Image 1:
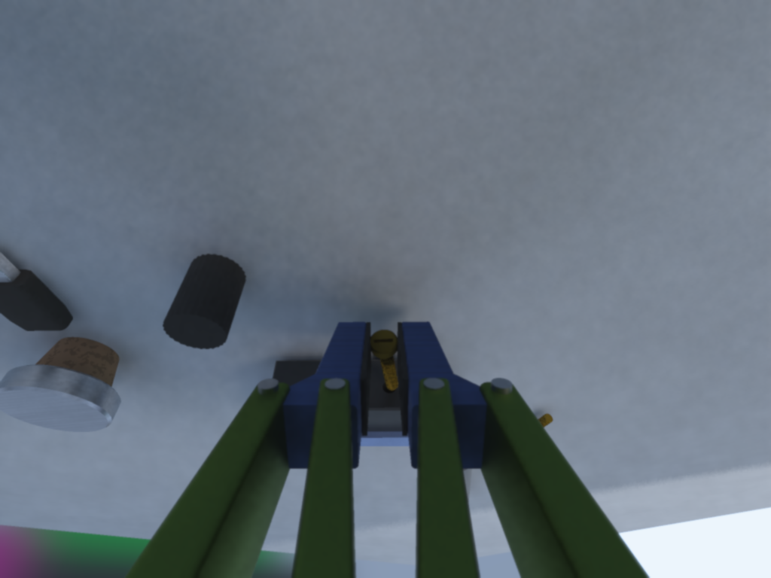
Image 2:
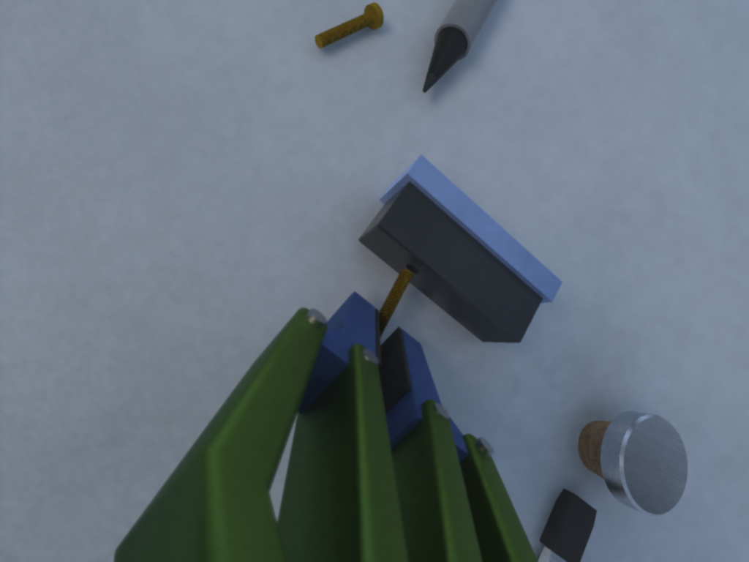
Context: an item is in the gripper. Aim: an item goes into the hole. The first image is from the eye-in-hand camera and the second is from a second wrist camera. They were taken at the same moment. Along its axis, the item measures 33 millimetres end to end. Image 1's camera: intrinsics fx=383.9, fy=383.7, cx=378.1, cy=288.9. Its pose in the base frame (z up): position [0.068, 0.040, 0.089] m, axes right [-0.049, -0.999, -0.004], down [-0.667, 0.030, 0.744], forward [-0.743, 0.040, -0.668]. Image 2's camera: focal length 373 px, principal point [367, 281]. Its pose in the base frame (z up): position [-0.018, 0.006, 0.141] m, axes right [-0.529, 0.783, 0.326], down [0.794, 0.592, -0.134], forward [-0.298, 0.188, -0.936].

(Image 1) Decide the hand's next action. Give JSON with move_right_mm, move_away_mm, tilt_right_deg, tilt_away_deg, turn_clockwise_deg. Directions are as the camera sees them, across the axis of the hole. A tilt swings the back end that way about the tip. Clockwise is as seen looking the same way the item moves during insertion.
{"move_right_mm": -1.1, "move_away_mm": 0.4, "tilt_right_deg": 5, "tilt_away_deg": 3, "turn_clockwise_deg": 0}
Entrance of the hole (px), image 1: [389, 386]
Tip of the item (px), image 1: [392, 384]
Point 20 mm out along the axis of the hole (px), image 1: [389, 360]
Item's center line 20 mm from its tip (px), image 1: [387, 359]
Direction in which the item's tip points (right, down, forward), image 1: [0.12, 0.63, 0.77]
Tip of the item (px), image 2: [407, 272]
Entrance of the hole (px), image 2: [412, 269]
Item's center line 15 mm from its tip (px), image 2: [389, 306]
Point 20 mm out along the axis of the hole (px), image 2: [384, 311]
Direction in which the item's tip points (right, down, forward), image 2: [0.46, -0.82, 0.33]
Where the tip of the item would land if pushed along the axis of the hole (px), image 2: [410, 267]
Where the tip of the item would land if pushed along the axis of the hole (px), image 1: [392, 387]
